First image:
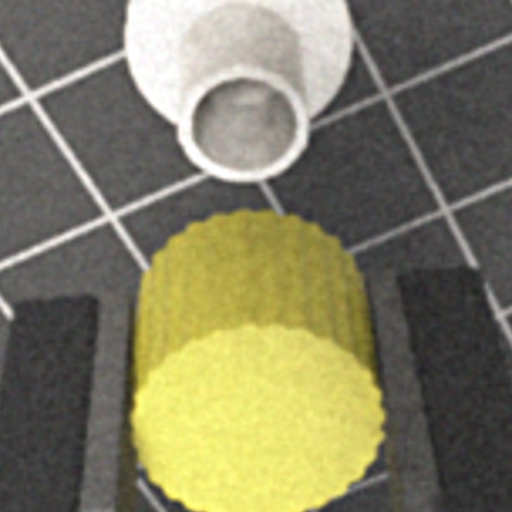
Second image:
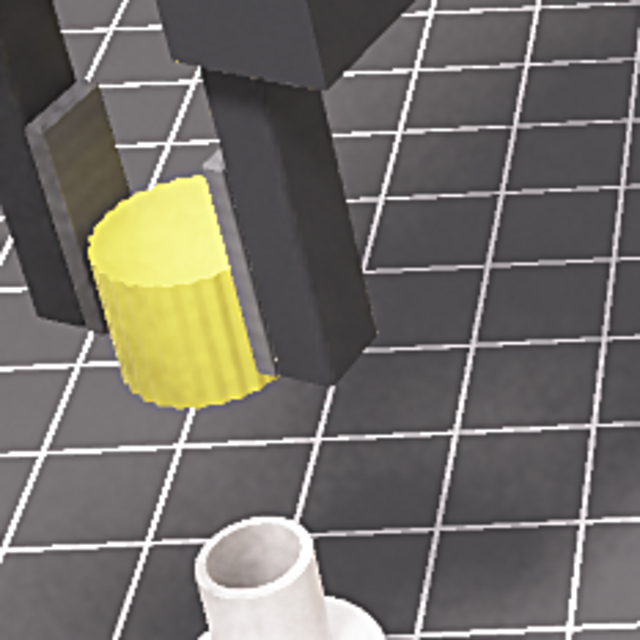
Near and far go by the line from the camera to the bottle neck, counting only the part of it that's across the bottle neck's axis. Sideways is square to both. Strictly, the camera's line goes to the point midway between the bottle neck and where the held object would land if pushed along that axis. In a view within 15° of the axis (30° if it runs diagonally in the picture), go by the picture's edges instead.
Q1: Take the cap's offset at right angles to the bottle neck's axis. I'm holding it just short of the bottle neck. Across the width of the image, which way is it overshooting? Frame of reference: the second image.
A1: To the right.
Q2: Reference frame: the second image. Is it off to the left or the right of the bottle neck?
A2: right
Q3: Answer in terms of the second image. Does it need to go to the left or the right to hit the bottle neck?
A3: left
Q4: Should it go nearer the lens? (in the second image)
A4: Yes
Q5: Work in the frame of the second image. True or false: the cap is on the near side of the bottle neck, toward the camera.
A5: False
